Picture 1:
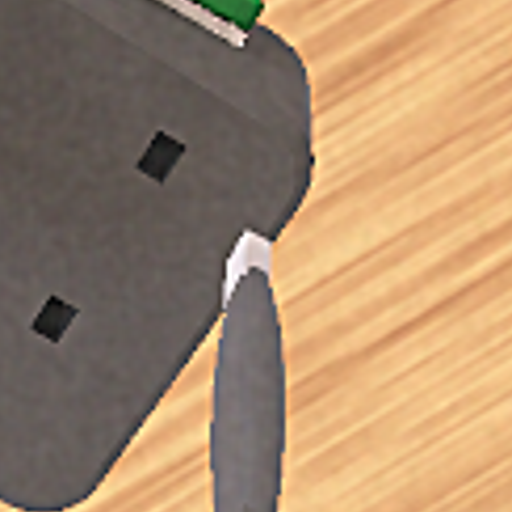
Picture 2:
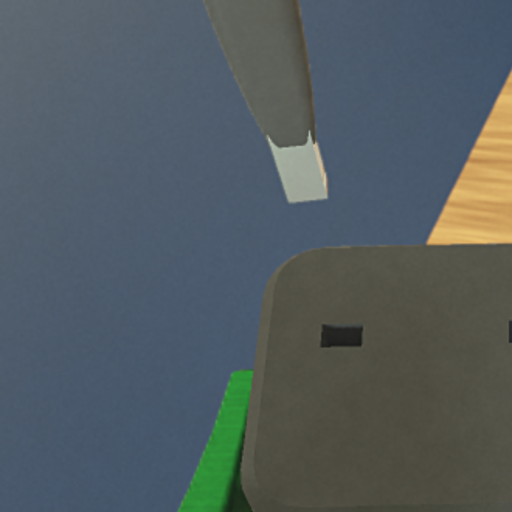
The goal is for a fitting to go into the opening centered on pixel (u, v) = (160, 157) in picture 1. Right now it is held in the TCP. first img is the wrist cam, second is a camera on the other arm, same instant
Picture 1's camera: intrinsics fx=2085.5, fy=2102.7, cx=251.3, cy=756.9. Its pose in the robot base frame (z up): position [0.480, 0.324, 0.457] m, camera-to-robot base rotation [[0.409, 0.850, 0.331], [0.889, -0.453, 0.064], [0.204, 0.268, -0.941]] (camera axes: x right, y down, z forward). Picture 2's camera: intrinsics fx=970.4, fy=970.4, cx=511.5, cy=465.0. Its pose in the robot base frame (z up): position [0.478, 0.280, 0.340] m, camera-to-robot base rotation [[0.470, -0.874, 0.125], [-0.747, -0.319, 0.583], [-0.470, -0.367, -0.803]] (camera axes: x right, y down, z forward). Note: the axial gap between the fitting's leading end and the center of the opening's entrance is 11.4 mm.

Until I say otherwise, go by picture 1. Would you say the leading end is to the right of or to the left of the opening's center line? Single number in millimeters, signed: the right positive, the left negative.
+7.5

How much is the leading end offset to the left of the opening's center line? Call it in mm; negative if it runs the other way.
-7.5

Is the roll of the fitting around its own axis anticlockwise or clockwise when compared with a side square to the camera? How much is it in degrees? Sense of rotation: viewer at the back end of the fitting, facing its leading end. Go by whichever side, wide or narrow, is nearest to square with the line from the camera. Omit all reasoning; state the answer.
Clockwise, 27°

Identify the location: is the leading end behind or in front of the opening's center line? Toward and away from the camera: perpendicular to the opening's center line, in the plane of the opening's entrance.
Behind

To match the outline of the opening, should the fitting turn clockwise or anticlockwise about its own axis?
Clockwise

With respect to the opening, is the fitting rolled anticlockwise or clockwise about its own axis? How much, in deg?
Anticlockwise, 6°

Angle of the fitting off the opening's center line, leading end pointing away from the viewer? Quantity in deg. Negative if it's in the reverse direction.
+2

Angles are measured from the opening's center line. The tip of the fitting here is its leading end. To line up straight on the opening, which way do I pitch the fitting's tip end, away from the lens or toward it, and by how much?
Toward the lens, 2°
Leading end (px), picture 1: (248, 253)
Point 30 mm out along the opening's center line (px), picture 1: (147, 344)
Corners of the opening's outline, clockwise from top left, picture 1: (159, 129), (187, 147), (162, 184), (134, 167)
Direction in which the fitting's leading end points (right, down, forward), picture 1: [0.00, -0.64, 0.77]
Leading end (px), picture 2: (308, 191)
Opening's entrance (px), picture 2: (341, 335)
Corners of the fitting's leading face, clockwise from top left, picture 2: (288, 184), (326, 180), (327, 198), (288, 203)
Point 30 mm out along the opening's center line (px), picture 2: (275, 75)
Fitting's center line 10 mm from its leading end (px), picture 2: (282, 103)
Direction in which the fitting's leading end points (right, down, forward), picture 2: [0.03, 0.48, 0.88]
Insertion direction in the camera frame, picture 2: [0.00, 0.49, 0.87]
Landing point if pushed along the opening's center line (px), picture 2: (328, 274)
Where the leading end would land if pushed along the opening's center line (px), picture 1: (248, 187)

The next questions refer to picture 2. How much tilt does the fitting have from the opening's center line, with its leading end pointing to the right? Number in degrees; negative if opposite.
+2

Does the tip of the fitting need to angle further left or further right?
Further left

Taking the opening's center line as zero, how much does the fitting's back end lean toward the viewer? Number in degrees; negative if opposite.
+1
